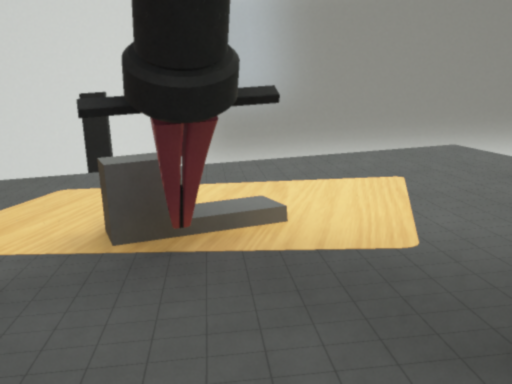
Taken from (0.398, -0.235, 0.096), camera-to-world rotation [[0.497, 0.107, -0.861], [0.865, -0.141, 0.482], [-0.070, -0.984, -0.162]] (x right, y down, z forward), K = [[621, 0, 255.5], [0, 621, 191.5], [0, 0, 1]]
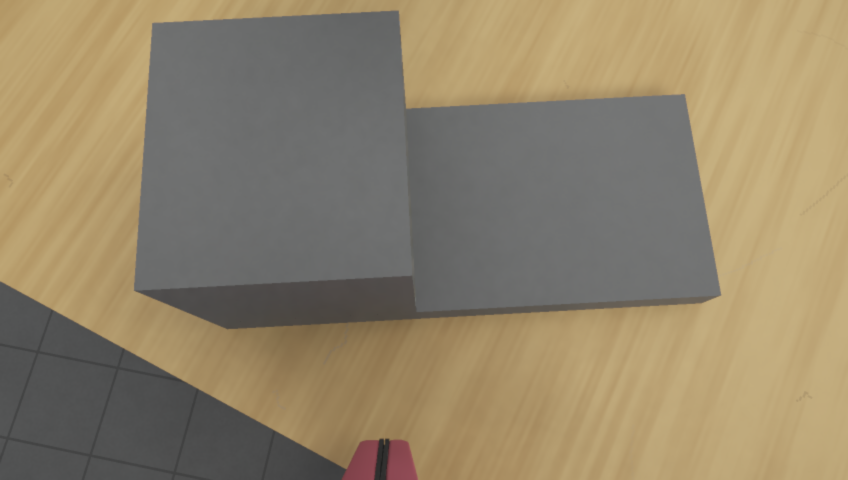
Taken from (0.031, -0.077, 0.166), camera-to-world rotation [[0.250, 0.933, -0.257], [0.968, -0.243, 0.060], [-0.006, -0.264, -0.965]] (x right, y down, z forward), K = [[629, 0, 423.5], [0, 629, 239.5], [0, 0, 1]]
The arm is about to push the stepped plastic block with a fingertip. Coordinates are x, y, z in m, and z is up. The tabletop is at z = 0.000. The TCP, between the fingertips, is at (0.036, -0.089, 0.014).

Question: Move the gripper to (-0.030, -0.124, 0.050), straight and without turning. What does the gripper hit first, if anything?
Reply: The stepped plastic block
